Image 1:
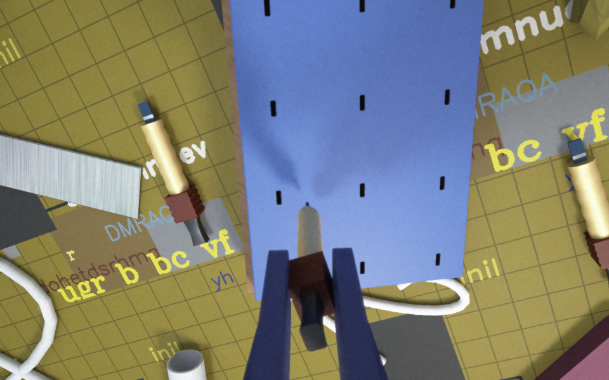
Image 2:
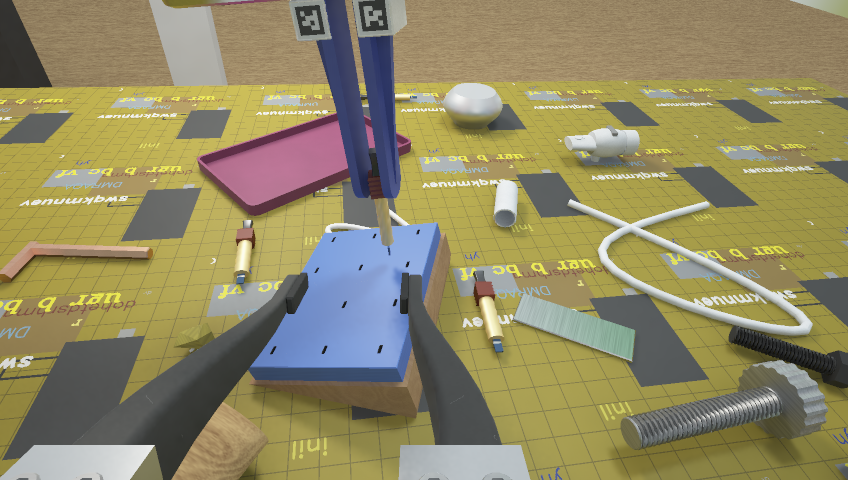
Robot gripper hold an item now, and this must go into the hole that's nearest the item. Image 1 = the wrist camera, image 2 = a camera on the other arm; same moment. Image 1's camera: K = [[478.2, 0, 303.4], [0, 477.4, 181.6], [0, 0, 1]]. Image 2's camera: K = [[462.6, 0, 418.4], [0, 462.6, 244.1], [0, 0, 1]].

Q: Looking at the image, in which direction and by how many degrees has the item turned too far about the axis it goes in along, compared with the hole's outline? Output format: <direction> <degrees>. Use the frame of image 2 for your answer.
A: counterclockwise 16.0

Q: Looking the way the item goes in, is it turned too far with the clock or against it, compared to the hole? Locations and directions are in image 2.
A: Against it

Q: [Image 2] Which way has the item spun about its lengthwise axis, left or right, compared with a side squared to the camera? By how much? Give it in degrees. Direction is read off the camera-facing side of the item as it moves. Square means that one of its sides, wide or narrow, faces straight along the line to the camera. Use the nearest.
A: Hard to tell from this view: probably between 14.0 degrees left and 37.0 degrees right. A closer look or another angle would help.

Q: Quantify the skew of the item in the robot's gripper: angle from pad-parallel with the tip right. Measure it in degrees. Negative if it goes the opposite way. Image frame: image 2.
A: 0.0

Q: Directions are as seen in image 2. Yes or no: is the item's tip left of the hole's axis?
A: Yes

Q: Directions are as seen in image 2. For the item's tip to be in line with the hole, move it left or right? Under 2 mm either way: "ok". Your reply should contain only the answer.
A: Right

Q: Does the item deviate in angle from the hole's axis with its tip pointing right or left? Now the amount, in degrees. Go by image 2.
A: 8.9 degrees left

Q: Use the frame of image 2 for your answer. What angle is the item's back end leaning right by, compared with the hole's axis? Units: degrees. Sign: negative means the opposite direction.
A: +8.9

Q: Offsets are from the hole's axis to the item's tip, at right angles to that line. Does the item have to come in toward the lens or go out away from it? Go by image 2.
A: in

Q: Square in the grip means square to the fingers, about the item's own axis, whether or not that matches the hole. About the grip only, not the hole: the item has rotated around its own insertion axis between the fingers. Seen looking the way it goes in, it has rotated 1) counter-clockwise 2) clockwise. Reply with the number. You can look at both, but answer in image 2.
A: 1
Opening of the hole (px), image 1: (278, 197)
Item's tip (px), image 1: (308, 207)
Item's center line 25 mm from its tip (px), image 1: (309, 241)
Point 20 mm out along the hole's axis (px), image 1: (284, 218)
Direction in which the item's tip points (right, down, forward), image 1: [-0.01, -0.39, 0.92]
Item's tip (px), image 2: (389, 253)
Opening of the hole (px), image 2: (407, 264)
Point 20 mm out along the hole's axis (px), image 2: (399, 239)
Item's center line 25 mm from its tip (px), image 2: (384, 219)
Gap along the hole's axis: 8.5 mm
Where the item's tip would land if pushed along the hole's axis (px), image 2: (393, 263)
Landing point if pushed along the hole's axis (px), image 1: (305, 199)
